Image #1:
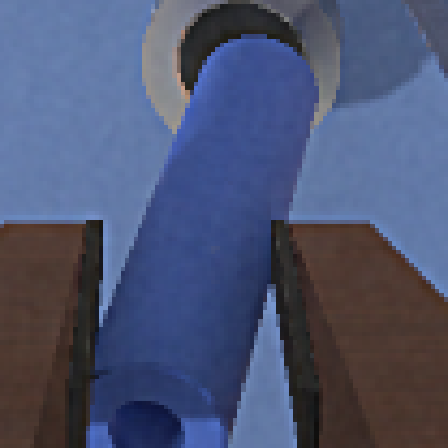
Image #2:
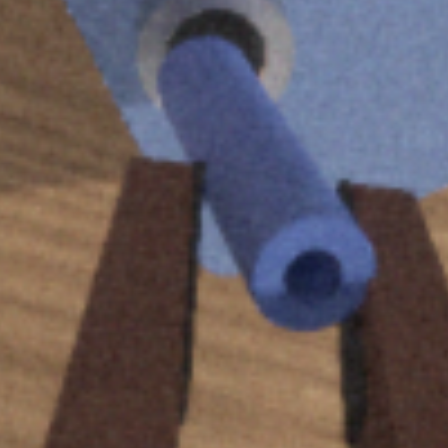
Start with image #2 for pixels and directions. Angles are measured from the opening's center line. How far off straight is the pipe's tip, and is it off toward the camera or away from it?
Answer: 4°, away from the camera

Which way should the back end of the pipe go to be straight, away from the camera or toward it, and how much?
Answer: Away from the camera, 4 degrees.

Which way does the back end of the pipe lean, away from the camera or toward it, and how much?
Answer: Toward the camera, 4 degrees.

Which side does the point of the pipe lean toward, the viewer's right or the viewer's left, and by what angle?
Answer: The viewer's left, 7°

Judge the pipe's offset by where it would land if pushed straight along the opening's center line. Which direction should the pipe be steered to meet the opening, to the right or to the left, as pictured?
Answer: It should be steered to the right.

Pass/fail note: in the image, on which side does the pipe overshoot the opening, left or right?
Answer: Left
